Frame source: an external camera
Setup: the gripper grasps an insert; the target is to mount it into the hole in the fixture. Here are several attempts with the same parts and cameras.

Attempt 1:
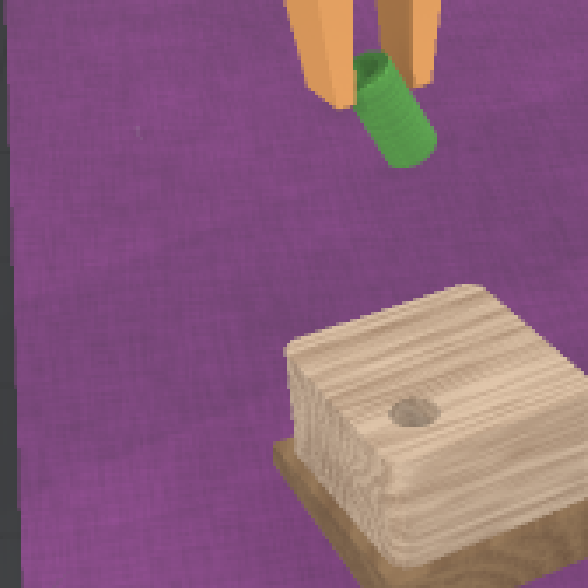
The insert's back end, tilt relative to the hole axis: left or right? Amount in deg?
Left, 23°

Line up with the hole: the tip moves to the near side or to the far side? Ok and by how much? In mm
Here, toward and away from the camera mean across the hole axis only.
Far side, 1 mm
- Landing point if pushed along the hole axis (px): (426, 413)

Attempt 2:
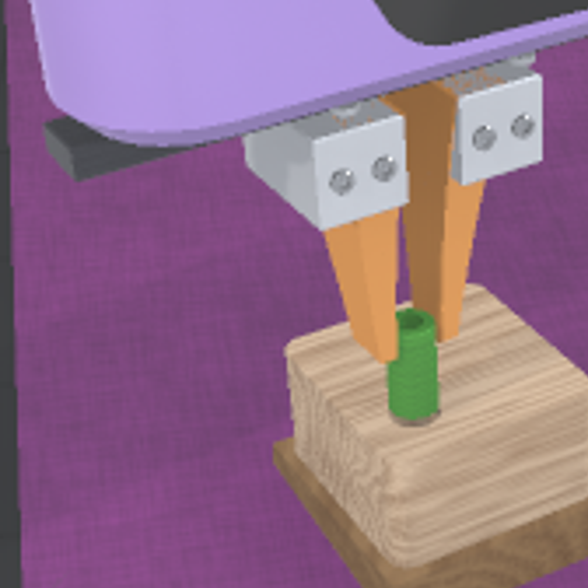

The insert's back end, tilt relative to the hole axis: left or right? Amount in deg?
0°

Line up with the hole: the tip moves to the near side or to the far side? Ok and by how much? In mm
0 mm
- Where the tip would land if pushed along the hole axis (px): (414, 412)

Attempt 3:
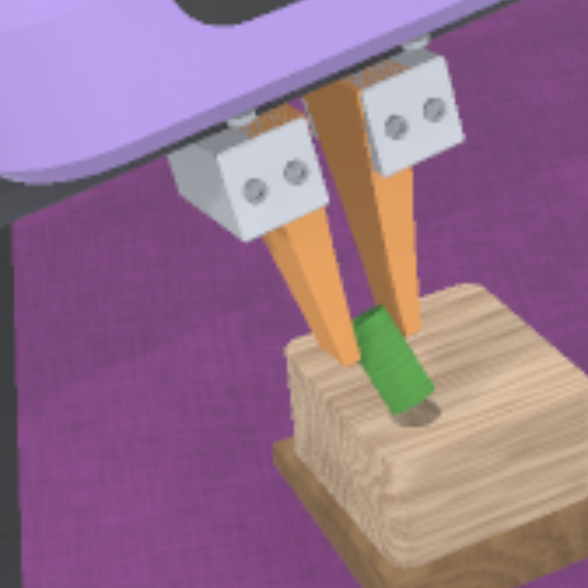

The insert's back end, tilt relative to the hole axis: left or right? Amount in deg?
Left, 28°

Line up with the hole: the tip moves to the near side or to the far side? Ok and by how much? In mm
0 mm
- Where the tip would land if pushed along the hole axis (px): (414, 412)

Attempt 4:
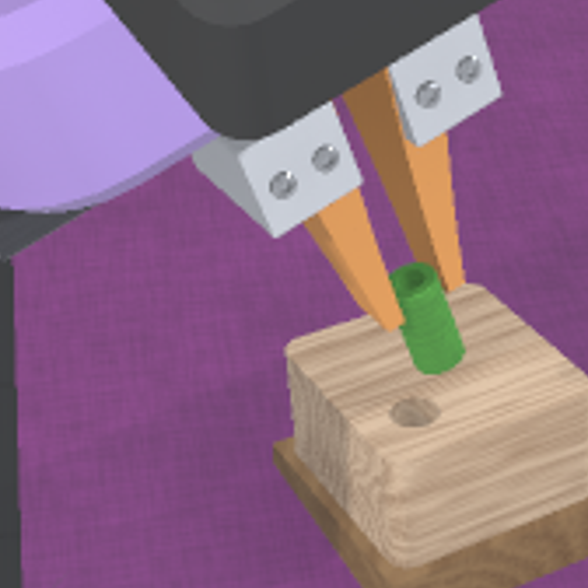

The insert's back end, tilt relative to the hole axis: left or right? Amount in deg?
Left, 14°

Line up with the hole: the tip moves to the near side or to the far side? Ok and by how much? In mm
Far side, 8 mm
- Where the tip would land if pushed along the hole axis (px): (443, 436)

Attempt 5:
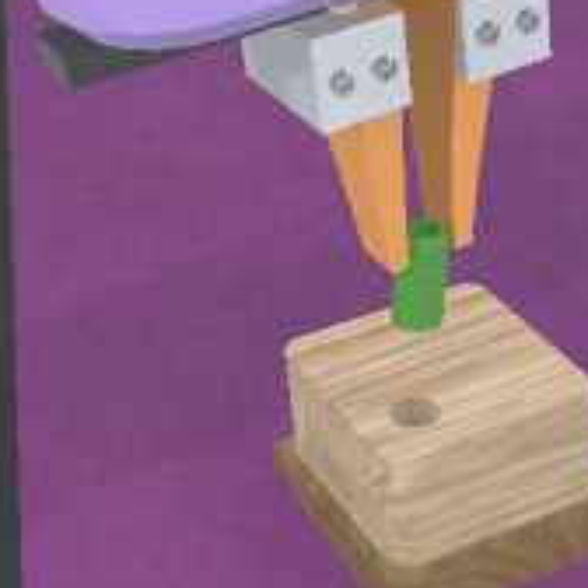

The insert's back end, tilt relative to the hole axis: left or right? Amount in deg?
Right, 6°

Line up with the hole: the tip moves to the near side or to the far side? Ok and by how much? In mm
Near side, 4 mm
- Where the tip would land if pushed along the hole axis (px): (422, 401)

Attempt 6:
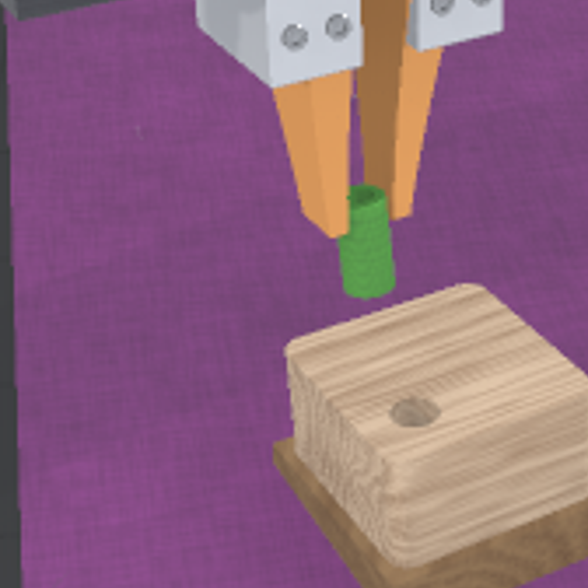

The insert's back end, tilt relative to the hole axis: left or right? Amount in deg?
Left, 2°

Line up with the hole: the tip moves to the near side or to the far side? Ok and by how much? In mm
Near side, 8 mm
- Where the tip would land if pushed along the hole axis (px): (377, 392)

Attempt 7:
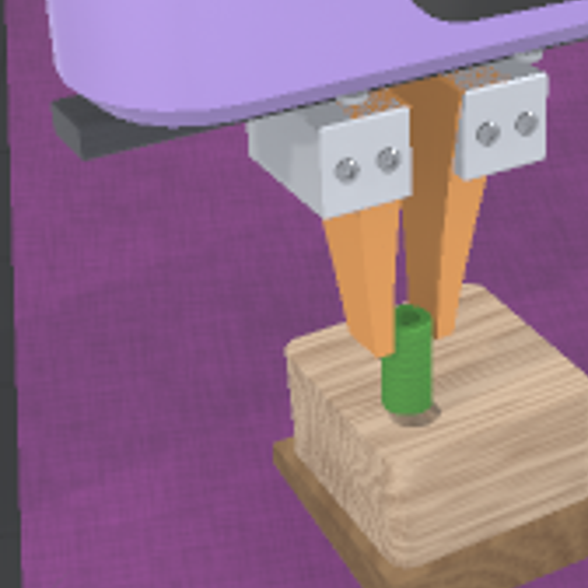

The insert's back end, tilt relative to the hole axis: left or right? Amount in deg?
Right, 2°

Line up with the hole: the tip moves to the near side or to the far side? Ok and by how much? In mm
Near side, 1 mm
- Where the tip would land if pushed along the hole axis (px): (407, 410)
